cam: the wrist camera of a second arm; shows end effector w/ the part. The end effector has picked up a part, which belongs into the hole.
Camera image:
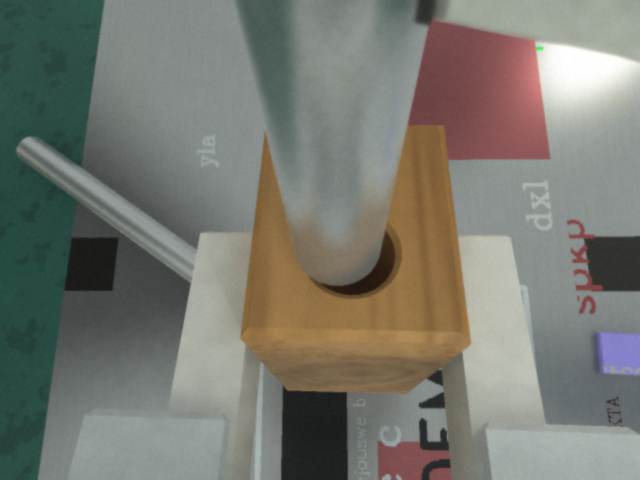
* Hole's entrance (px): (351, 250)
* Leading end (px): (337, 244)
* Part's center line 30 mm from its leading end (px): (335, 104)
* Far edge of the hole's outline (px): (352, 212)
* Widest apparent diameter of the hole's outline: 89 px
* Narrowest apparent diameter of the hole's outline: 80 px
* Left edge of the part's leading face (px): (294, 243)
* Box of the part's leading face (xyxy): [294, 207, 380, 285]
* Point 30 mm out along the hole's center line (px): (360, 112)
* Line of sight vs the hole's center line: 24.9°

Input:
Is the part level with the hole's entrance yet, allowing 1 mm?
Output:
Yes
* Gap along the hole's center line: 0 mm
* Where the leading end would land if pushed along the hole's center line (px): (337, 245)

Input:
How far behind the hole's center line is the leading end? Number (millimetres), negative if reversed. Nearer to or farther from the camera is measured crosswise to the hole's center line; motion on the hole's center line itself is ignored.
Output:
+1

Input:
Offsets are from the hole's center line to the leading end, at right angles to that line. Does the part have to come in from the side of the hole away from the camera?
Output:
Yes

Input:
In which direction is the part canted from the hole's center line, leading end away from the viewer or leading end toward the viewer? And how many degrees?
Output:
Away, 0.4°
